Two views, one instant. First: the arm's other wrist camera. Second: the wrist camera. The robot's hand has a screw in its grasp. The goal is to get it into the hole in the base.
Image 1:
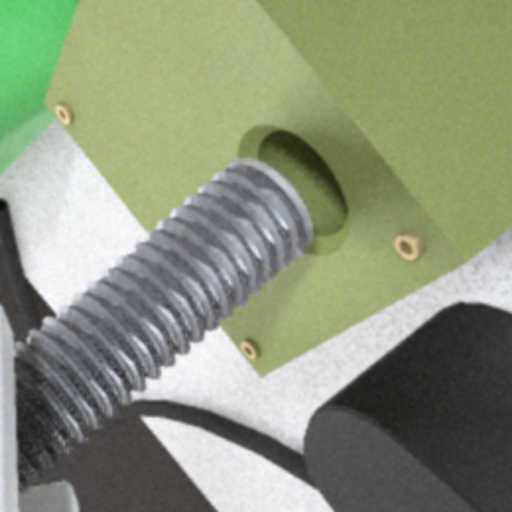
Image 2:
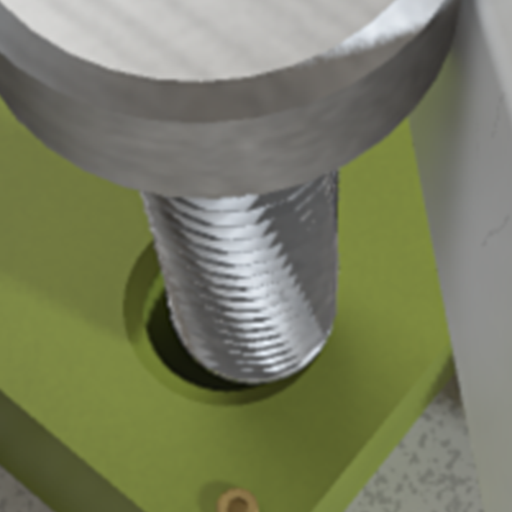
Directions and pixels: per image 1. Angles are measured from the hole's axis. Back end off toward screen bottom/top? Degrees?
Toward screen bottom, 4°
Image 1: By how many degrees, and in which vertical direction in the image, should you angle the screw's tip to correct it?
4° down
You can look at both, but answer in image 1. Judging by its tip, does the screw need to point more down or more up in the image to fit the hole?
down
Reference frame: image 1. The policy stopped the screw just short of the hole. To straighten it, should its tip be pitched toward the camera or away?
Its tip should be pitched away from the camera.
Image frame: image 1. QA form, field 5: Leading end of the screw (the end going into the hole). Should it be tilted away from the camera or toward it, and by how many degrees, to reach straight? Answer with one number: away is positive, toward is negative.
4°
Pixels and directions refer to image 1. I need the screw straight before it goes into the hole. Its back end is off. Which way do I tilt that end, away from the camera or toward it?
Toward the camera.
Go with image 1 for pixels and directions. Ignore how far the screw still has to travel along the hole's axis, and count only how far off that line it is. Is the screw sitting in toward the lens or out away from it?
in
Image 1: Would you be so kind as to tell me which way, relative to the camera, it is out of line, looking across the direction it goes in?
Toward the camera
